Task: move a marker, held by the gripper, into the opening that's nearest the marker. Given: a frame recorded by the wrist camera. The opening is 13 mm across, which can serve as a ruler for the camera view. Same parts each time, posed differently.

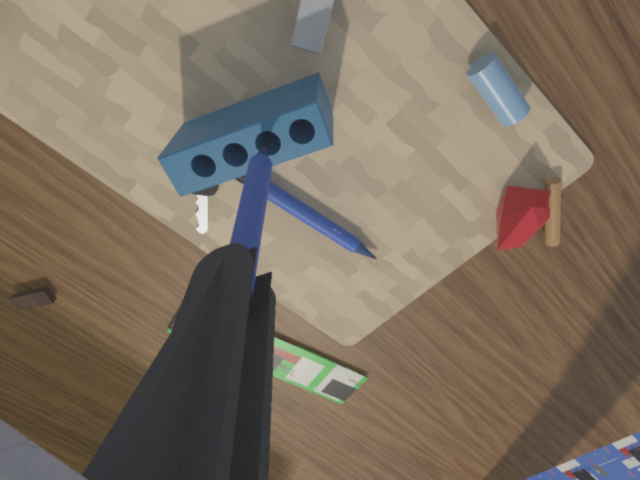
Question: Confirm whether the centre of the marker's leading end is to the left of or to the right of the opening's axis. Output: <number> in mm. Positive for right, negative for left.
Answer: -1.4
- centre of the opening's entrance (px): (268, 143)

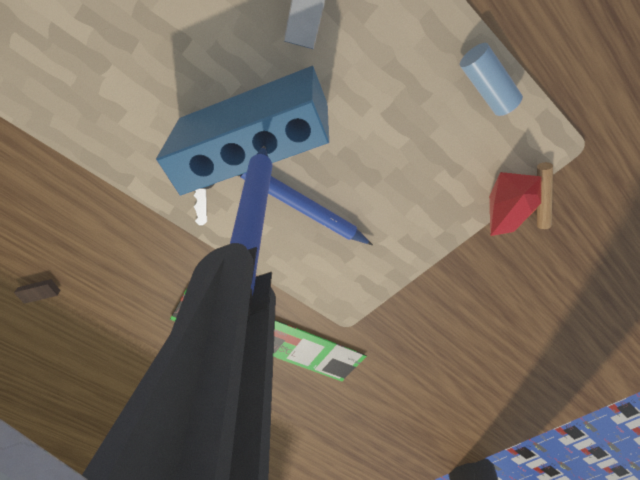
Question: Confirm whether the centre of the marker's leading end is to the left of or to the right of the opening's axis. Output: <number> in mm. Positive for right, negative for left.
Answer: 0.0
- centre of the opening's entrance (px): (264, 142)
